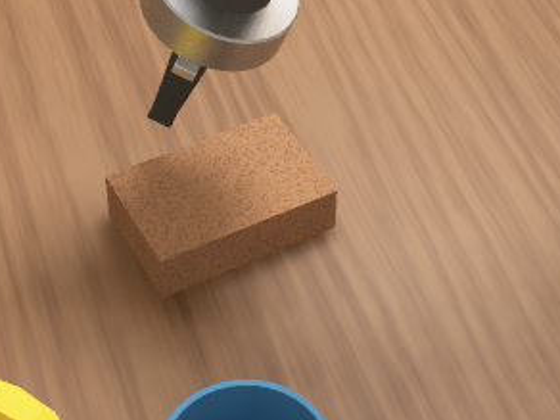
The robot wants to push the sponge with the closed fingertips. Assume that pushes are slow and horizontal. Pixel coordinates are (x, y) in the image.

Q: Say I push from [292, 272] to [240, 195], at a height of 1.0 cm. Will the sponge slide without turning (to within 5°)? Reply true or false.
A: false
